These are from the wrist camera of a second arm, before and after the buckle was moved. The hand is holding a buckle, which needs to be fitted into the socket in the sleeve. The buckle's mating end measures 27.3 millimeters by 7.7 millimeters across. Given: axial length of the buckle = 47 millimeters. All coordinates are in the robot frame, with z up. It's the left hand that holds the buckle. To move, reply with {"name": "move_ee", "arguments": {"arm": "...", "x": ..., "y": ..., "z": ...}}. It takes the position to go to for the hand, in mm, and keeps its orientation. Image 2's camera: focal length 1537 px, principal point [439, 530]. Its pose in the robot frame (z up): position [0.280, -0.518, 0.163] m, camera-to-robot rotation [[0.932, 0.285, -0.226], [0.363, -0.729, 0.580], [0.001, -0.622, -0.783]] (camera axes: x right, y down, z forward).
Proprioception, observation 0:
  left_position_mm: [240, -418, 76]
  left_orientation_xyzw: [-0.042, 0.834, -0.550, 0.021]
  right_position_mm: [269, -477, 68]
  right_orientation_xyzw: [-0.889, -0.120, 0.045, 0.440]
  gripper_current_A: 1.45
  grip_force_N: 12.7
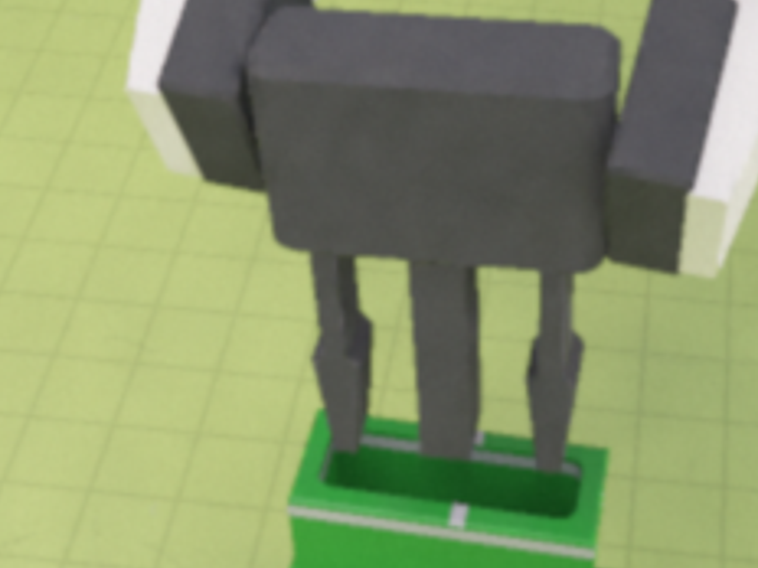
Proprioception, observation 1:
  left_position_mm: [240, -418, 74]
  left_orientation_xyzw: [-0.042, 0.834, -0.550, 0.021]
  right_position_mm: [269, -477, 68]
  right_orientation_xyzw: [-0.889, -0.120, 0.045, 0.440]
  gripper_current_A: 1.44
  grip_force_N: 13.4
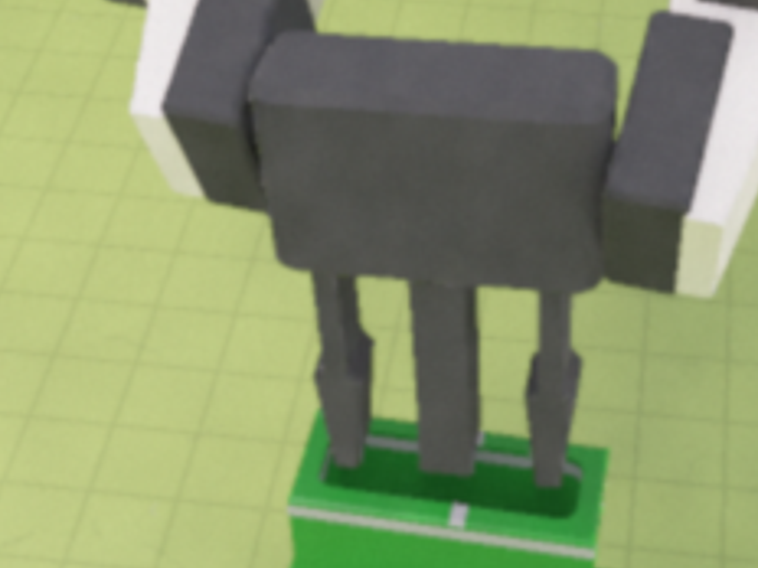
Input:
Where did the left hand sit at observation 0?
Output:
[240, -418, 76]
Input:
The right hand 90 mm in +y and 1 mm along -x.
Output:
{"name": "move_ee", "arguments": {"arm": "right", "x": 268, "y": -387, "z": 68}}
